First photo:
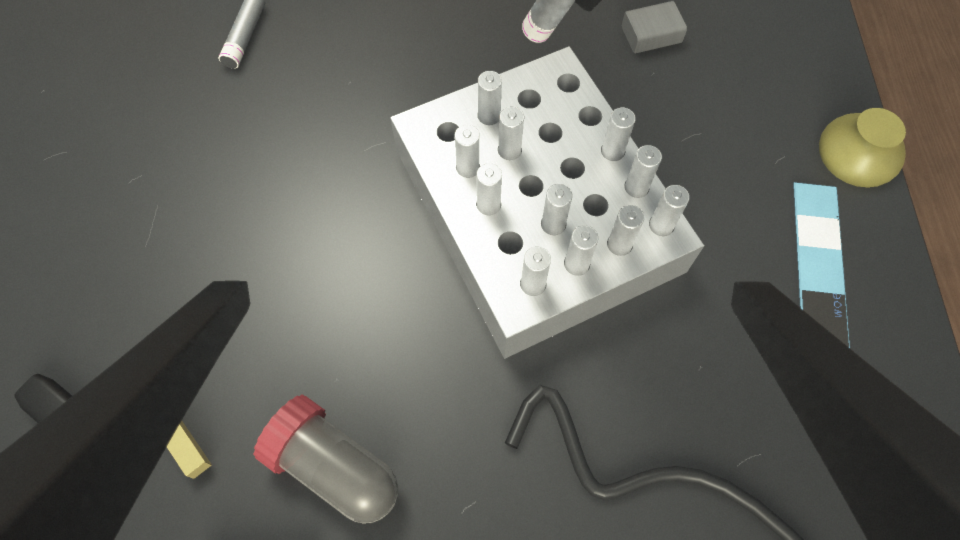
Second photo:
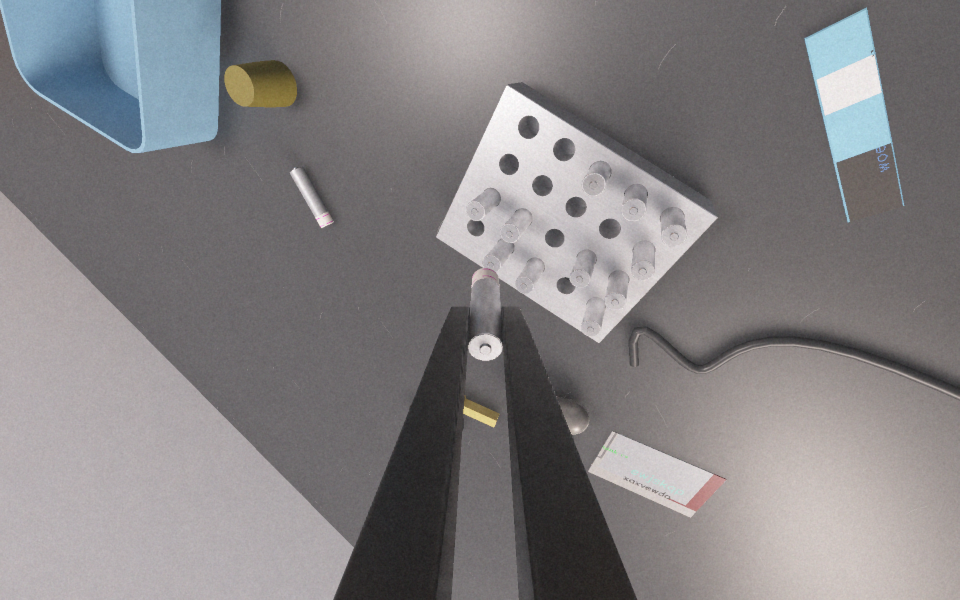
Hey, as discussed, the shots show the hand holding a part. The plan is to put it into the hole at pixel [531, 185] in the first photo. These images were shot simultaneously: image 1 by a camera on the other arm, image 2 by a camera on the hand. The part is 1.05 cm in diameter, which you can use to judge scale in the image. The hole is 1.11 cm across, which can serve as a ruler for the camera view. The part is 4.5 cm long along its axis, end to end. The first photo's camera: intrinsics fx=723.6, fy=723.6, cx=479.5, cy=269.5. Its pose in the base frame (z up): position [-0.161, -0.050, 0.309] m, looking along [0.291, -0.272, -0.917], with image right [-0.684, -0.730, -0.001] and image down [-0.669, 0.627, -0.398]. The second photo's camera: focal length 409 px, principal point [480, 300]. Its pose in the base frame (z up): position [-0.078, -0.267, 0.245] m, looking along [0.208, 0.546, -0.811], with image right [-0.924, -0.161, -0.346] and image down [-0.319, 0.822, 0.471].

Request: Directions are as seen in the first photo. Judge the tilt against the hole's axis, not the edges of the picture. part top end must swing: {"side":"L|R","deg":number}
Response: {"side":"L","deg":17}
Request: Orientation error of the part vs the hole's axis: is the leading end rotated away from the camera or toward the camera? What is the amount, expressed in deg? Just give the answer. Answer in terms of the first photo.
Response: Away, 10 deg
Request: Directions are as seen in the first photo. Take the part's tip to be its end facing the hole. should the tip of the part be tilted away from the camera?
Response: no
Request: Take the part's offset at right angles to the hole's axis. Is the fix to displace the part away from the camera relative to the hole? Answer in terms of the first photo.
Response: No
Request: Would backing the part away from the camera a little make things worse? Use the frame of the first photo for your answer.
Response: Yes
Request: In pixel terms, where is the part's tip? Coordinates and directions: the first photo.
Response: [536, 29]
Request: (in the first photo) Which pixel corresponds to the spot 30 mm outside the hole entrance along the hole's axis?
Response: [535, 148]
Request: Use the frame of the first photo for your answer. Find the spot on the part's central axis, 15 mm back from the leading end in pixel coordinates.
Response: [551, 6]
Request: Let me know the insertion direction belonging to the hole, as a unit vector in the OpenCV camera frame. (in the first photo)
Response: [0.00, 0.40, 0.92]
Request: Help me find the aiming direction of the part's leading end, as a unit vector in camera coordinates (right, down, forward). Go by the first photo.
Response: [-0.26, 0.19, 0.95]
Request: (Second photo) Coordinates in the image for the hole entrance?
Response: [554, 238]
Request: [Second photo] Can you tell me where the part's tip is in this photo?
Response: [485, 279]
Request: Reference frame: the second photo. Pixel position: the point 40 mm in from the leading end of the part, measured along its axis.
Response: [485, 339]
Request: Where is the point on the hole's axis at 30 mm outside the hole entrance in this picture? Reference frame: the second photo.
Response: [542, 259]
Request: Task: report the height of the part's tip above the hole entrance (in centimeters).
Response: 8.08 cm
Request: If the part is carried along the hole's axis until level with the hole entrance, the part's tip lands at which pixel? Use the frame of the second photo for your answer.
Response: [534, 216]
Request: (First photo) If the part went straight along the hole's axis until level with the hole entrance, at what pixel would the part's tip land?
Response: [523, 154]
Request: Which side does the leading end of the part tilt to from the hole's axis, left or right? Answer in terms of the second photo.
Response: Left
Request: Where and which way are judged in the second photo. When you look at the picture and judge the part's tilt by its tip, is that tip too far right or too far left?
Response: The tip is too far left.
